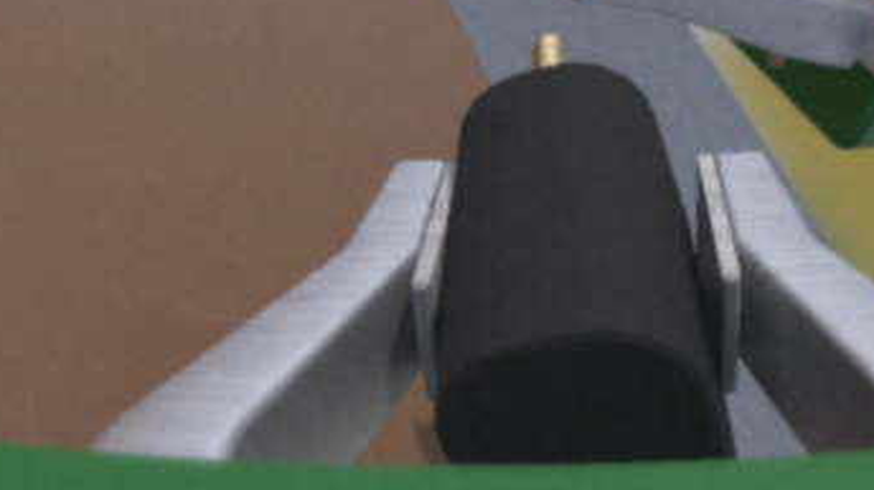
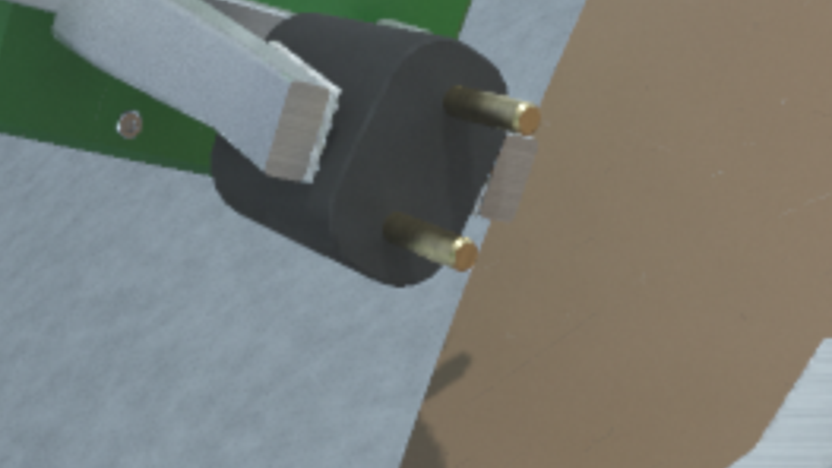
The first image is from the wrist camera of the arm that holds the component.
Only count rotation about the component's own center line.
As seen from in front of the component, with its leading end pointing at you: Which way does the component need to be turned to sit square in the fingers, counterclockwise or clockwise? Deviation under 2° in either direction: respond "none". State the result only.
Counterclockwise

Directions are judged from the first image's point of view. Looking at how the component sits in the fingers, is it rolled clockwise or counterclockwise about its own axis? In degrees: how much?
Counterclockwise, 15°

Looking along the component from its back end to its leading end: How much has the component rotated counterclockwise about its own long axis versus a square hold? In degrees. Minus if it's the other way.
15

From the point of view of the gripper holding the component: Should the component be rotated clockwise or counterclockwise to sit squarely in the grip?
Clockwise

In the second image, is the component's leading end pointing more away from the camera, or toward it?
Toward
